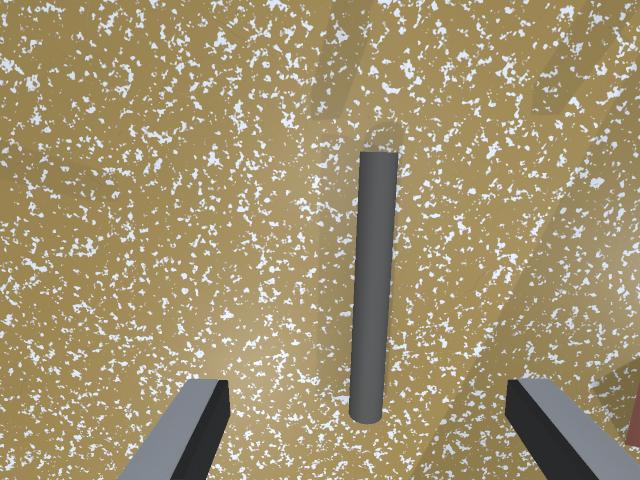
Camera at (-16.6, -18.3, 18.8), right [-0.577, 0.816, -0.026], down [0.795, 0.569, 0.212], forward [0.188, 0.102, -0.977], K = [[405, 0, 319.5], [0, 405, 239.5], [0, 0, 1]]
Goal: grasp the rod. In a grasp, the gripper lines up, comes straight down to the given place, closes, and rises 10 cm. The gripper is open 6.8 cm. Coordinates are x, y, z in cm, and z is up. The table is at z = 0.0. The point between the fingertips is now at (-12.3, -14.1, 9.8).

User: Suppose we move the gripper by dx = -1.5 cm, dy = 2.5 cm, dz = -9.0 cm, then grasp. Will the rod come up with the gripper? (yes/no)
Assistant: yes

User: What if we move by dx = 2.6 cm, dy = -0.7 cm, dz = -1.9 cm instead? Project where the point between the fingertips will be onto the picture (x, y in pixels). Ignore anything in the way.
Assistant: (292, 409)

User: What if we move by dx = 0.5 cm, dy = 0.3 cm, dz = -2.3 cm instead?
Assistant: (357, 370)

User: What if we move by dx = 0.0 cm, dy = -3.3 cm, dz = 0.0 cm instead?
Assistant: (254, 323)

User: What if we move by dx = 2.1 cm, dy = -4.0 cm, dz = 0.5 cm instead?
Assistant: (178, 384)

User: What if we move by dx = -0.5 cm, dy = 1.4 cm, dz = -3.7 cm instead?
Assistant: (399, 343)

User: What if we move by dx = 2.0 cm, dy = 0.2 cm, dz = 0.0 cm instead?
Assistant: (324, 458)
